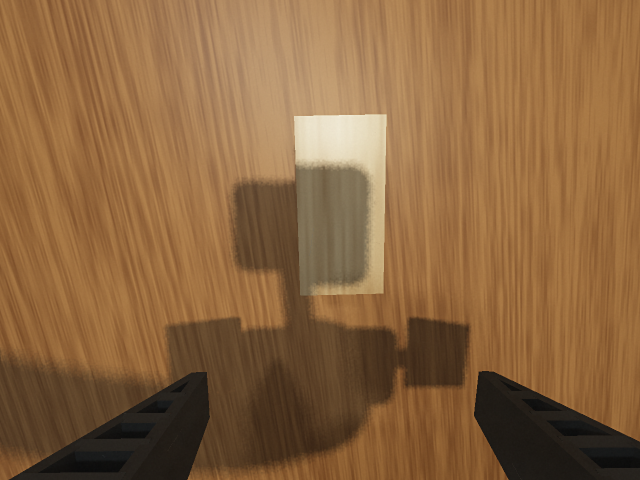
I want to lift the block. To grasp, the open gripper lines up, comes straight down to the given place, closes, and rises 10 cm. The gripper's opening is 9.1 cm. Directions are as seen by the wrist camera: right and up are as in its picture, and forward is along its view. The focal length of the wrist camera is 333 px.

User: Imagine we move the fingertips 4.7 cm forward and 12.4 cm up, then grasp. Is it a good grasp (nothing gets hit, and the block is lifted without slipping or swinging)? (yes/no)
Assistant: no

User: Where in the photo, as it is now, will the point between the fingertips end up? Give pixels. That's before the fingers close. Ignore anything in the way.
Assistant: (336, 91)

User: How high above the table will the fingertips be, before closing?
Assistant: 0.9 cm
